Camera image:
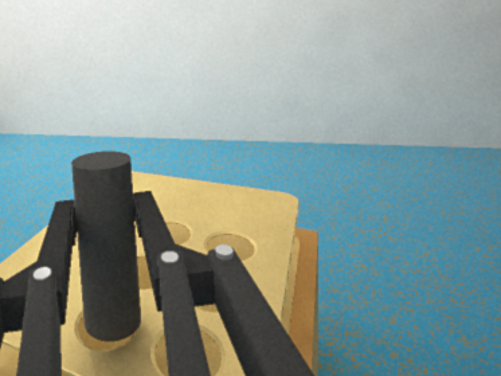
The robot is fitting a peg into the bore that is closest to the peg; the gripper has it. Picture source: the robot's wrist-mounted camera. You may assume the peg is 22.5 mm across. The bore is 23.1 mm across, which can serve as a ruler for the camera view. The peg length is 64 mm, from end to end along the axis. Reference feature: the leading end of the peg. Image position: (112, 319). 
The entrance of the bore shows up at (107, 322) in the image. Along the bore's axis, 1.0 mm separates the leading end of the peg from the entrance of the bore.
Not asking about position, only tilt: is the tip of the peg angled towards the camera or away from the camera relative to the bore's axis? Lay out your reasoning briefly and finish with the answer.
Tip at (112, 319)
50 mm back along its center line: (103, 195)
If it were straight, that would be at (100, 200)
The difference has a component of 4.3 px away from the camera
At about 1.24 px/mm, that's 4.3 / 1.24 = 3.5 mm
Its tail end leans asin(3.5 / 50) = 4° that way, so its tip points towards the camera
Answer: towards
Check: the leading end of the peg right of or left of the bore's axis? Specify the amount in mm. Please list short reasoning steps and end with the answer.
Tip at (112, 319), bore at (107, 322)
Gap along the axis ≈ 1.0 mm
Pushed straight in, it lands at (112, 321)
Its miss has a component of 5.7 px right
Scale that way ≈ 2.56 px/mm
Offset = 5.7 / 2.56 = 2.2 mm
Answer: 2.2 mm right
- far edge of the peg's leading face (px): (110, 299)
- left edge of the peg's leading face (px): (84, 323)
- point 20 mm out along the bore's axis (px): (102, 276)
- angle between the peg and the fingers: 94°
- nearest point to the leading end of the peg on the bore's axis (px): (107, 319)
